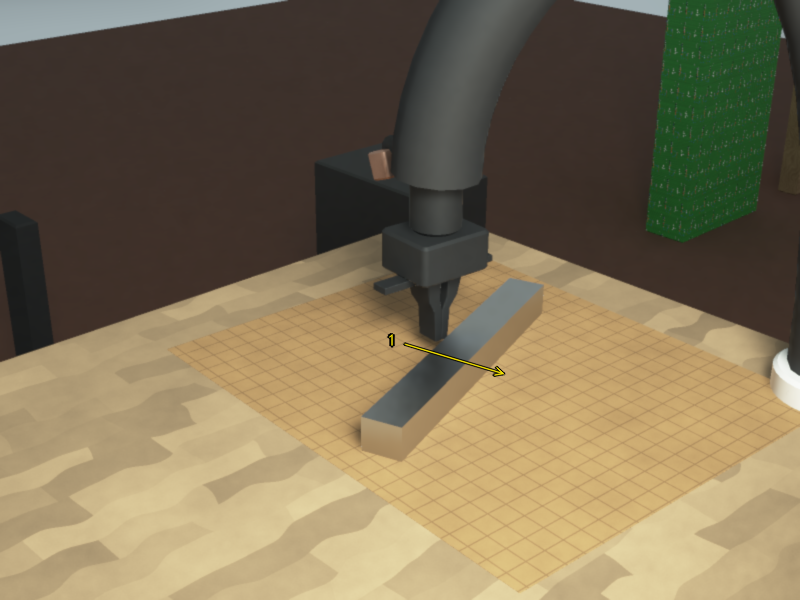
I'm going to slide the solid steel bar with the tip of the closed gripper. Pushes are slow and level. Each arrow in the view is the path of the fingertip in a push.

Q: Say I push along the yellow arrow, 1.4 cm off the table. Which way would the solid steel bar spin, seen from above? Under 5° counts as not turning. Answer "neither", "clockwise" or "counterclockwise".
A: counterclockwise

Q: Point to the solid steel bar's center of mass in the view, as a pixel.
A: (462, 358)
